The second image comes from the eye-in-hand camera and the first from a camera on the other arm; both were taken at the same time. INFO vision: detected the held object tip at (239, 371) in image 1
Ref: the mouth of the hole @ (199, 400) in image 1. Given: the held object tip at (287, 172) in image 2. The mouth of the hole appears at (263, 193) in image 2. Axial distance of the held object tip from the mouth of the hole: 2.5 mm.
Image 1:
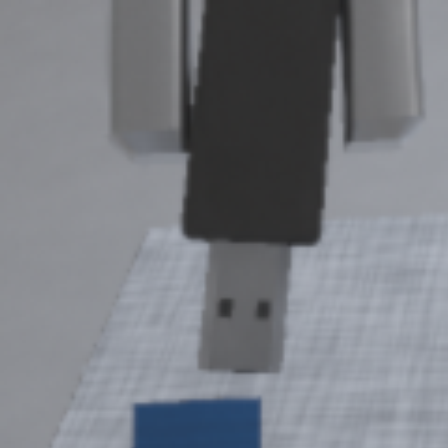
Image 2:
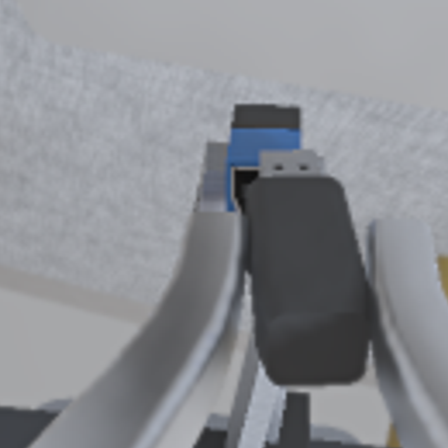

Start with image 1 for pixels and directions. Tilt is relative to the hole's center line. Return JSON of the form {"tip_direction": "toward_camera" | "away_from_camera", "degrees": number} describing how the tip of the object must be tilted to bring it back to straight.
{"tip_direction": "toward_camera", "degrees": 3}

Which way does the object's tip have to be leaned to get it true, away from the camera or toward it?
Toward

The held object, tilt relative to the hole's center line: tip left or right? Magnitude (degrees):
5° left

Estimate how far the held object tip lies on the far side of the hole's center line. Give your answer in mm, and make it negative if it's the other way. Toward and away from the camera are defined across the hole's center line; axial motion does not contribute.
+4.7

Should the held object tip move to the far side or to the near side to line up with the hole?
near side

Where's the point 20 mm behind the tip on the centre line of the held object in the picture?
(258, 158)

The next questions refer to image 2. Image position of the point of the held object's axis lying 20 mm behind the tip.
(299, 243)

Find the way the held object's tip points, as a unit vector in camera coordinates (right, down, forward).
[-0.08, -0.54, 0.84]

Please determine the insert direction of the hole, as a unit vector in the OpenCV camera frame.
[0.00, -0.49, 0.87]

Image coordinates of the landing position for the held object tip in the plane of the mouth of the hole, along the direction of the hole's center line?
(287, 165)

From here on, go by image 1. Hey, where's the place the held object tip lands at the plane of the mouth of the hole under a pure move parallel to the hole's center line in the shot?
(239, 399)

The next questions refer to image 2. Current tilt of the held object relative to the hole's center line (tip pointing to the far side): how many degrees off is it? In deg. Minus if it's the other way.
-3

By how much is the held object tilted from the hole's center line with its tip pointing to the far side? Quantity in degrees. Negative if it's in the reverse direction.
-3
